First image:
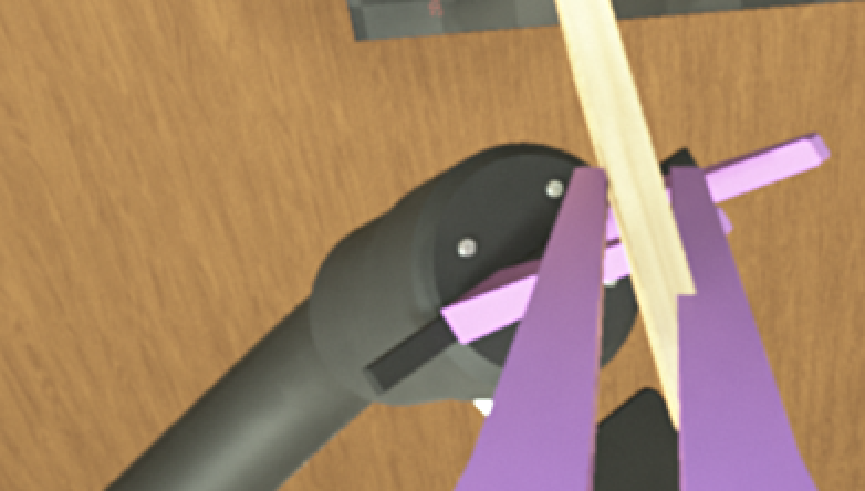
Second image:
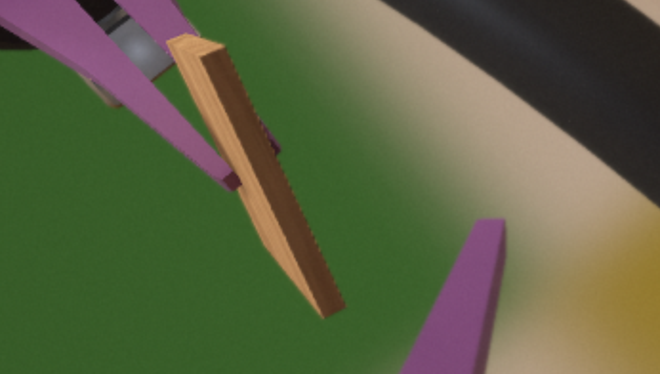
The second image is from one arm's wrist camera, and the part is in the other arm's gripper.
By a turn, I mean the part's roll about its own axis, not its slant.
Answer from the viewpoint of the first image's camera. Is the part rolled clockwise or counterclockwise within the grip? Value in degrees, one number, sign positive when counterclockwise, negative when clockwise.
16
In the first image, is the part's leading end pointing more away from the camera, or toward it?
Away
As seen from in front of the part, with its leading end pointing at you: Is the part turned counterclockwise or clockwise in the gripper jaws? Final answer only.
Clockwise
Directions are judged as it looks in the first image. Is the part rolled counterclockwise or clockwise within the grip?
Counterclockwise
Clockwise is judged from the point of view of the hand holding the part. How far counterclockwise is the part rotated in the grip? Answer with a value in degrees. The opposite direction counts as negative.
16
